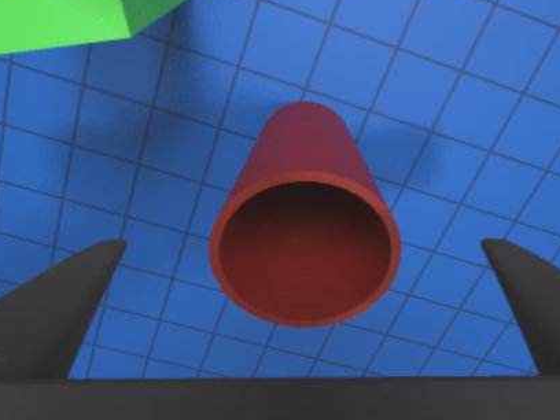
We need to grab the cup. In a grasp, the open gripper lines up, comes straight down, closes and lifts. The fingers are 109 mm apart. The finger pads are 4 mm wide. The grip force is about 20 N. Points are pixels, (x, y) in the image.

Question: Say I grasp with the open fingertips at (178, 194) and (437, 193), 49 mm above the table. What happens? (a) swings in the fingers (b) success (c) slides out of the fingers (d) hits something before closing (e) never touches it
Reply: b
